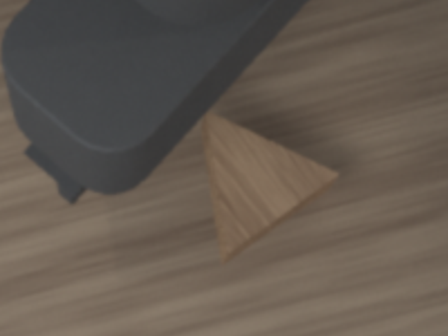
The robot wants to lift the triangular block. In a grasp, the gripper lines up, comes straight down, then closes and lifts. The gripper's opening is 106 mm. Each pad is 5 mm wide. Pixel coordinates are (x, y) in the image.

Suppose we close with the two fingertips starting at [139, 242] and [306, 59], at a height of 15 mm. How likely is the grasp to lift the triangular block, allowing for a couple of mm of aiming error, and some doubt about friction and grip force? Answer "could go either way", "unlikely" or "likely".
could go either way
